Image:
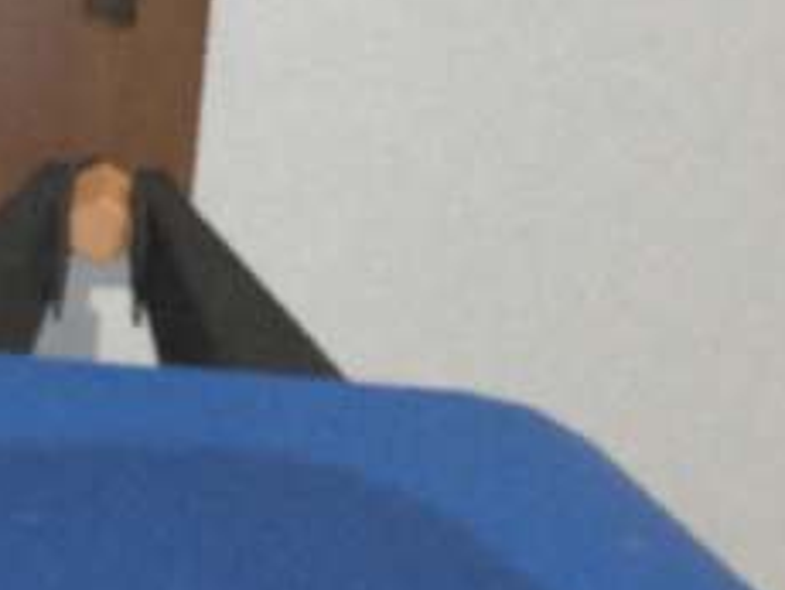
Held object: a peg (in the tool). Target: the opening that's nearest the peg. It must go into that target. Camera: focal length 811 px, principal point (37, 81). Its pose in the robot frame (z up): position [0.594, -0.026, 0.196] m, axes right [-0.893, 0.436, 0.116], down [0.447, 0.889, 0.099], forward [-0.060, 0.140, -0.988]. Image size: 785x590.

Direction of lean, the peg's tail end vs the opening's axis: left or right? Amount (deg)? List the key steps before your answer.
Leading end at (103, 189)
30 mm back along its center line: (101, 227)
If it were straight, that would be at (134, 226)
The difference has a component of 32.6 px left
At about 5.27 px/mm, that's 32.6 / 5.27 = 6.2 mm
Its tail end leans asin(6.2 / 30) = 12° that way, so its leading end points right
Final answer: 12 degrees left

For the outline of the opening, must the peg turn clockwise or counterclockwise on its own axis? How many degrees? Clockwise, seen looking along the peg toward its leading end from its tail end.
2 degrees clockwise

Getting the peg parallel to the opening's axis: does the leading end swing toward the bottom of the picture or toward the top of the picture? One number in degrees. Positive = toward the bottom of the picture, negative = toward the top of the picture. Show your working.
Leading end at (103, 189)
30 mm back along its center line: (101, 227)
If it were straight, that would be at (134, 226)
The difference has a component of 0.3 px toward the bottom of the picture
At about 5.24 px/mm, that's 0.3 / 5.24 = 0.1 mm
Its tail end leans asin(0.1 / 30) = 0° that way
Final answer: 0

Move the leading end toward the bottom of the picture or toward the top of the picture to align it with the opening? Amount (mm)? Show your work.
Leading end at (103, 189), opening at (94, 184)
Gap along the axis ≈ 9.5 mm
Pushed straight in, it lands at (95, 180)
Its miss has a component of 4.4 px toward the top of the picture
Scale that way ≈ 4.18 px/mm
Offset = 4.4 / 4.18 = 1.1 mm
Final answer: 1.1 mm down

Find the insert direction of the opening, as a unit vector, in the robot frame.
[0.00, 0.00, -1.00]

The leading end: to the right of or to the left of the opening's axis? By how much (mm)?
0.1 mm right

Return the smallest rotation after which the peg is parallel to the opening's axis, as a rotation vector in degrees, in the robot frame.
[-5, -11, 0]

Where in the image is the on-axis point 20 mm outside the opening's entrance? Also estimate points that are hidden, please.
(112, 206)

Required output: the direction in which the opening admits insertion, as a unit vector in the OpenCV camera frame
[-0.12, -0.10, 0.99]

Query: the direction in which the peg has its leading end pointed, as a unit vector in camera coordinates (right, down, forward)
[0.09, -0.10, 0.99]
